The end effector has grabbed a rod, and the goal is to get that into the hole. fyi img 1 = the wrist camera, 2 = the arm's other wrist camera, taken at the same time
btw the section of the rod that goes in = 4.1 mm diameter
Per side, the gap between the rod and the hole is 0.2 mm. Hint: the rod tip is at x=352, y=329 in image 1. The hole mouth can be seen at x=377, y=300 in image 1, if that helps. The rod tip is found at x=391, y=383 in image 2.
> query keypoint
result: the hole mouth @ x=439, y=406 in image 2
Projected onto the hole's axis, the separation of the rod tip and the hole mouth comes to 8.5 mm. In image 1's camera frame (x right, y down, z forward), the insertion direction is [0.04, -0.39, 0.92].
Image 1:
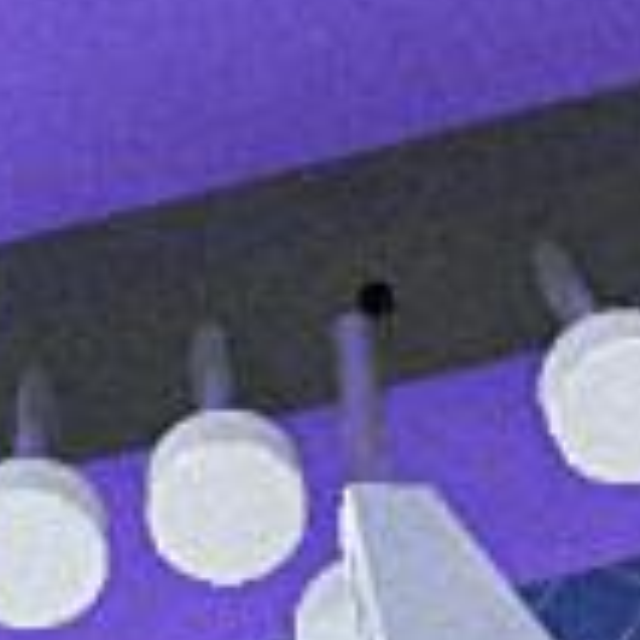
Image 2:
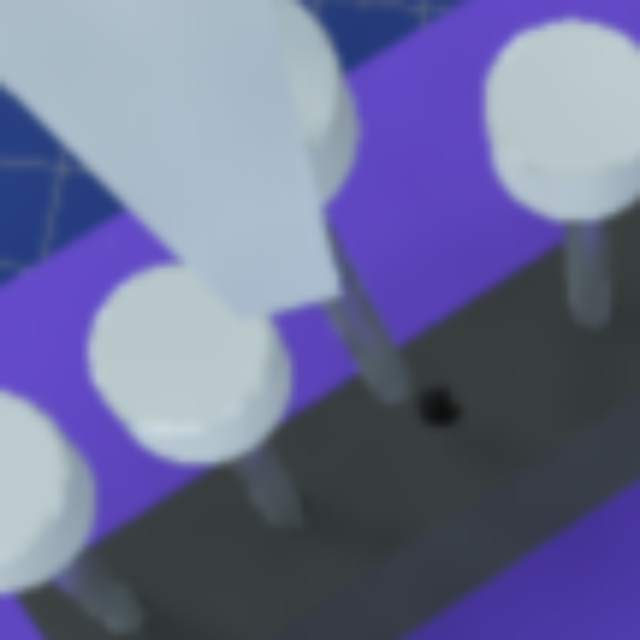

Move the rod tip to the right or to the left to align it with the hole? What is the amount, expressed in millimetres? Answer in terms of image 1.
3 mm right
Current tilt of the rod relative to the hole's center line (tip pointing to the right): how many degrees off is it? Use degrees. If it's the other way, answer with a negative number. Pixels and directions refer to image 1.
+4
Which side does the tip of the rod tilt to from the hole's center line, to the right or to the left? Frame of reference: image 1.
right
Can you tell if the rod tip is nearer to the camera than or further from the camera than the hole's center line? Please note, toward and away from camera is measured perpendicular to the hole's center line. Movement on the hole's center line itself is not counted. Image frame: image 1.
nearer
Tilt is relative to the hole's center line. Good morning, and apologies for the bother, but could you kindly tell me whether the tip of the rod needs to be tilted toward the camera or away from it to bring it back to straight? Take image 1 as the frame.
Away
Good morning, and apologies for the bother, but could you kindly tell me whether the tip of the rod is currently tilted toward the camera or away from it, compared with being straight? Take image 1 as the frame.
Toward
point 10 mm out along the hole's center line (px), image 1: x=389, y=337
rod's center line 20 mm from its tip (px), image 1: x=363, y=423
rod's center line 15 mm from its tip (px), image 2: x=361, y=329
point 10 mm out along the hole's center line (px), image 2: x=427, y=367
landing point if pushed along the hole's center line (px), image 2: x=404, y=416
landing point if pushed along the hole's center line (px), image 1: x=343, y=298
